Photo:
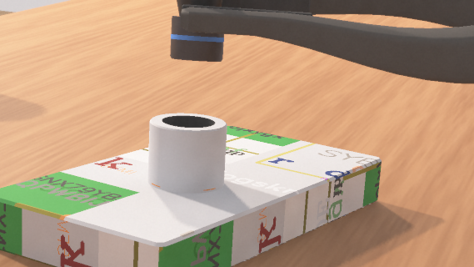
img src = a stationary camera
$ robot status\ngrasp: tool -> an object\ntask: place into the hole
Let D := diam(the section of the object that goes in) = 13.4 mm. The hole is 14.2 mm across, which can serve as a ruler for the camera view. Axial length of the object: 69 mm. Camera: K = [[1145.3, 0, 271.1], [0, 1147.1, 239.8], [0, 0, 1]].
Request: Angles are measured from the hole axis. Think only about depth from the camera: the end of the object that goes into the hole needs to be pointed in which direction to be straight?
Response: Away from the camera
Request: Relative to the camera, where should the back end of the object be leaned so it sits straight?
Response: Toward the camera
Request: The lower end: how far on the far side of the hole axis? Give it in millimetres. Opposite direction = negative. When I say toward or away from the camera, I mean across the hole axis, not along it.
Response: -8.8
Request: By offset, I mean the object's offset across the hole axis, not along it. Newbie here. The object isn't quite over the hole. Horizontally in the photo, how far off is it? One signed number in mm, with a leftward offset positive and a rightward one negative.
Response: -1.3 mm
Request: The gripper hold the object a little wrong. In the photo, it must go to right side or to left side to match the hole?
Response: Left side
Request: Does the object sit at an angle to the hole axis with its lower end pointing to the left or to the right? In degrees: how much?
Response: 0°
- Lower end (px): (196, 59)
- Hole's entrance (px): (188, 121)
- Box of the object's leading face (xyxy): [171, 58, 221, 61]
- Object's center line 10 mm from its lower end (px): (198, 19)
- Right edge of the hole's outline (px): (215, 122)
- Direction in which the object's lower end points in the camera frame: [-0.06, 0.98, 0.19]
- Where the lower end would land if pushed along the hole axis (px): (193, 129)
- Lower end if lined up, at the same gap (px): (191, 53)
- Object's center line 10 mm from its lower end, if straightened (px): (198, 20)
